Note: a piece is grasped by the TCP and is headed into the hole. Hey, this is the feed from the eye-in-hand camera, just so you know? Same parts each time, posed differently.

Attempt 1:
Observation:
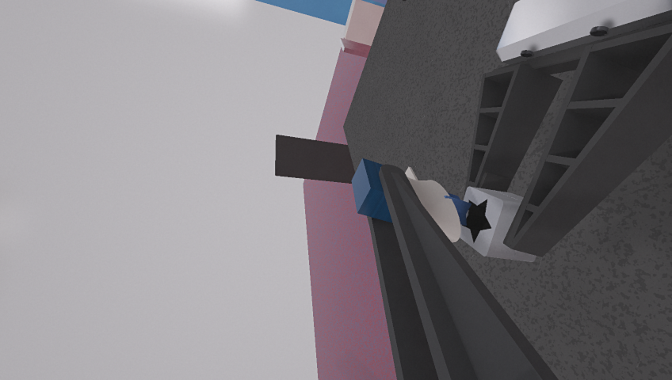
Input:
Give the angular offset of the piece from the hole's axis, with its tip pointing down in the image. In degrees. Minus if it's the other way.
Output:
+7
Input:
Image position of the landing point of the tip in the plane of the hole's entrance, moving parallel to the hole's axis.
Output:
(467, 214)

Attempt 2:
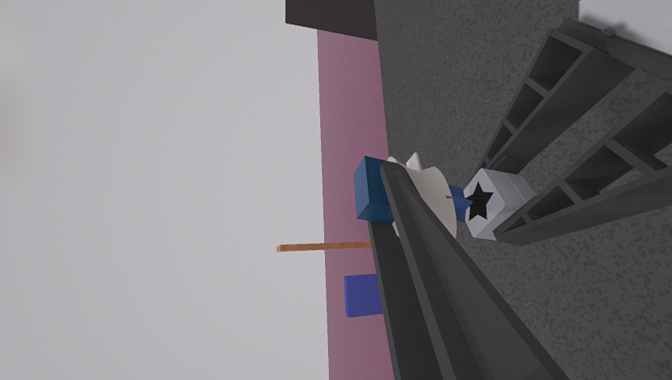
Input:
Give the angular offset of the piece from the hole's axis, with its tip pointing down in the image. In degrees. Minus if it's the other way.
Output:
+2
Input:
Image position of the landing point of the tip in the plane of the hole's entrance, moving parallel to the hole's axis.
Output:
(480, 209)

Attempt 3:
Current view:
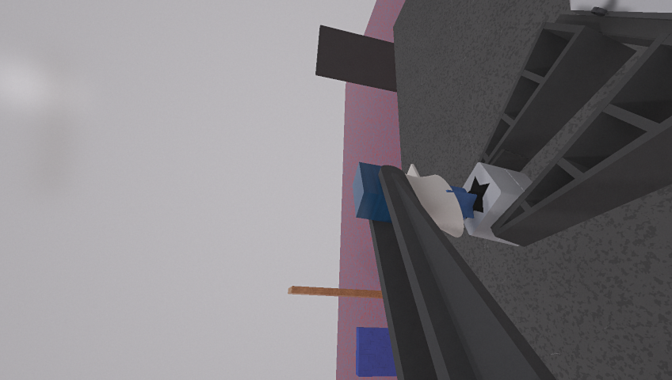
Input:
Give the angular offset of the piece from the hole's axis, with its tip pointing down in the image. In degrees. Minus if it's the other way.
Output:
-4
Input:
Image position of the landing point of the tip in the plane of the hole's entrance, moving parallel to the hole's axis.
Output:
(471, 207)

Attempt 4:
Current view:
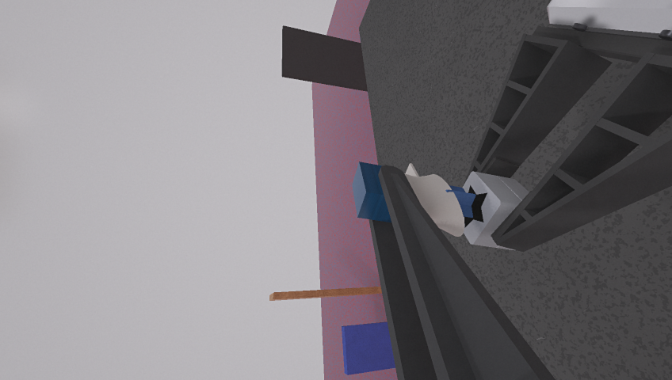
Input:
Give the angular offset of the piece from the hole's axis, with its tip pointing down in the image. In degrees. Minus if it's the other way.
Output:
0
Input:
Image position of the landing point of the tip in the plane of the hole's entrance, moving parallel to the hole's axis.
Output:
(472, 206)

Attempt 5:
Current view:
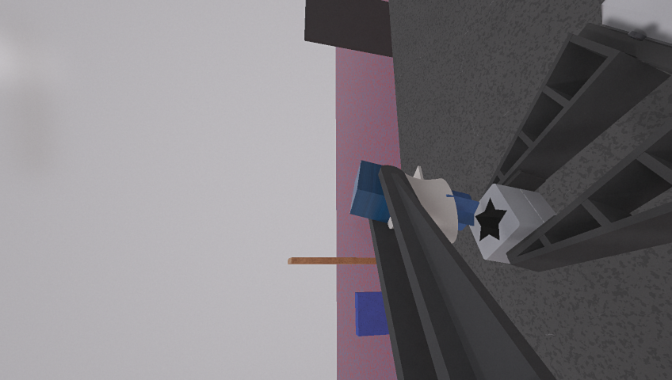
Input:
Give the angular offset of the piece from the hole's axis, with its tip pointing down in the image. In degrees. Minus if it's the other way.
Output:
+3
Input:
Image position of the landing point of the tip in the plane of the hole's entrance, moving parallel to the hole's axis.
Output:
(492, 217)

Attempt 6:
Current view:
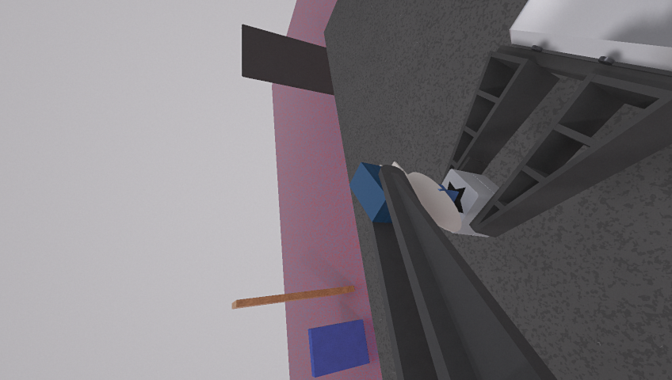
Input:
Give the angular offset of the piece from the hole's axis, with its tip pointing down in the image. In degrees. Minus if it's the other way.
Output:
-1
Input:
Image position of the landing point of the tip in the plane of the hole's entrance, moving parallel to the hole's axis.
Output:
(454, 202)

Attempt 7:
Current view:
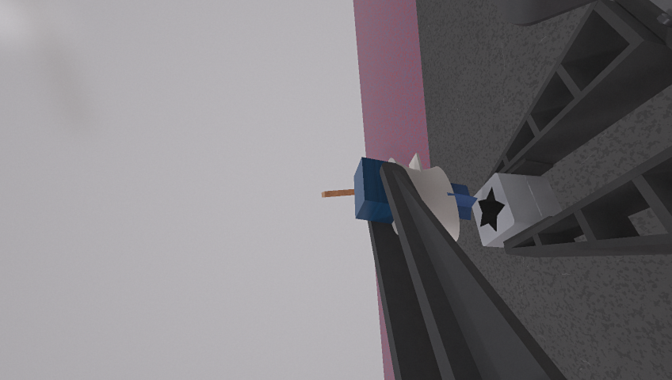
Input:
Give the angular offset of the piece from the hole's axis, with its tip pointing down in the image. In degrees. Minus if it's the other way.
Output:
+5
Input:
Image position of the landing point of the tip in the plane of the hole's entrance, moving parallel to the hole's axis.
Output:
(488, 206)

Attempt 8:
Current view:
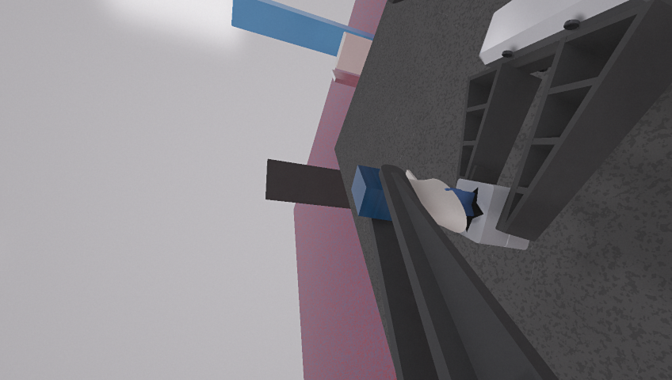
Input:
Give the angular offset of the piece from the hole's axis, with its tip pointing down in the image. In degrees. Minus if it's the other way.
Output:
0
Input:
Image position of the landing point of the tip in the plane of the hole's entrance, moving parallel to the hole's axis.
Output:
(465, 206)
